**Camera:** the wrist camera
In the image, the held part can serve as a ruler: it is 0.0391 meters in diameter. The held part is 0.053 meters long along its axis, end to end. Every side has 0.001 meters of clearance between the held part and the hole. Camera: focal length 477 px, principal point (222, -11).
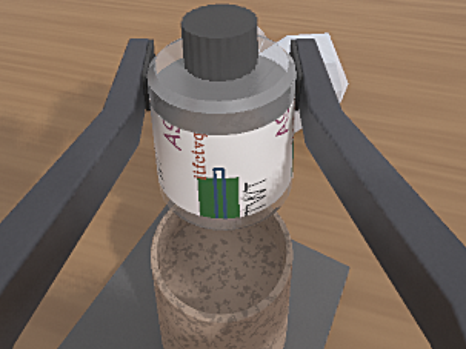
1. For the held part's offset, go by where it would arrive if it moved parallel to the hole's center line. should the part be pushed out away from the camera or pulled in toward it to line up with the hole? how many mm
pulled in toward the camera, 3 mm
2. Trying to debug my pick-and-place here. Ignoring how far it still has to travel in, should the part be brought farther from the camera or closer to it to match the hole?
Closer
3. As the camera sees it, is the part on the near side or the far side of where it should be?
the far side
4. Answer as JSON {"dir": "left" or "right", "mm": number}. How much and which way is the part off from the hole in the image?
{"dir": "right", "mm": 2}
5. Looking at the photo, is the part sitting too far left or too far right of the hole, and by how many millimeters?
Too far right, 2 mm
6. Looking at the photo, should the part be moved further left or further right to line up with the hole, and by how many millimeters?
Further left, 2 mm
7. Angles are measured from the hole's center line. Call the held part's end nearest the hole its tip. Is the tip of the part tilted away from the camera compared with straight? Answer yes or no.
no
